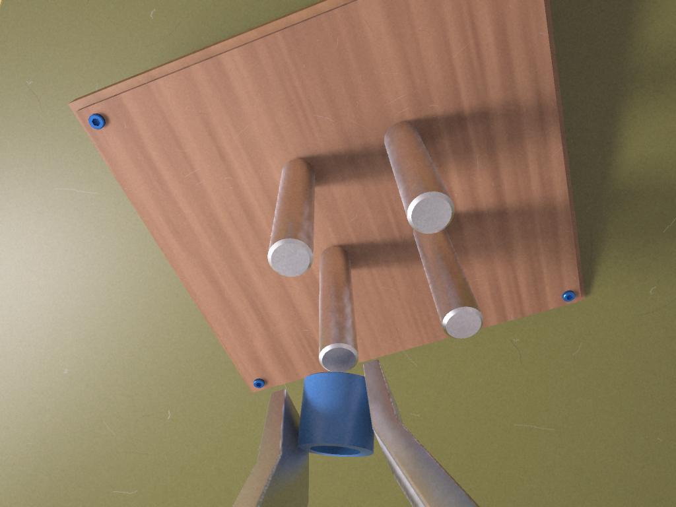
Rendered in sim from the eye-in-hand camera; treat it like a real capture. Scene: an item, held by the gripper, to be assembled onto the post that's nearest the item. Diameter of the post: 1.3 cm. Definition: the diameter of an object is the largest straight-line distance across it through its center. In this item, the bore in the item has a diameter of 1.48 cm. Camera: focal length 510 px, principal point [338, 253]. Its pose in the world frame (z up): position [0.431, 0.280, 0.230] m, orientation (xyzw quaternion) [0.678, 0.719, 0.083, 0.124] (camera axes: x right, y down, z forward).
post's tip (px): [338, 360]
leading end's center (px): [340, 382]
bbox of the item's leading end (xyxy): [304, 371, 375, 392]
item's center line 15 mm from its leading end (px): [336, 432]
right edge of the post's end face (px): [355, 359]
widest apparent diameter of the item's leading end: 72 px
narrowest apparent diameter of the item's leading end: 20 px
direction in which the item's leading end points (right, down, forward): [0.07, -0.87, 0.49]
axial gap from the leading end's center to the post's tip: 9.8 mm
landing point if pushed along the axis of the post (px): [339, 360]
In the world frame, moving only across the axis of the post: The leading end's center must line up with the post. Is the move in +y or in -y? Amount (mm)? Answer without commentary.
-y, 0.1 mm
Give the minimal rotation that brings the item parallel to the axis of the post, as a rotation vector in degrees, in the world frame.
[-4, -28, 4]
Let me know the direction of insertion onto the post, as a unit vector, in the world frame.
[-0.25, -0.10, -0.96]
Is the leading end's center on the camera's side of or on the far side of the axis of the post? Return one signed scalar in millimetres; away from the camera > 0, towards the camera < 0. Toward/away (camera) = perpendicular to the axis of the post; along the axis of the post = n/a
0.0
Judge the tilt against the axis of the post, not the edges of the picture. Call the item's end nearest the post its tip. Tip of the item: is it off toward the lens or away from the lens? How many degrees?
Toward the lens, 28°
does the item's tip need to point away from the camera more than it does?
yes
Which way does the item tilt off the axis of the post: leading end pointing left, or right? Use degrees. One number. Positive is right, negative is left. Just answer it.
+6
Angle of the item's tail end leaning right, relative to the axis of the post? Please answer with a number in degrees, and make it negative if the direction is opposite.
-6
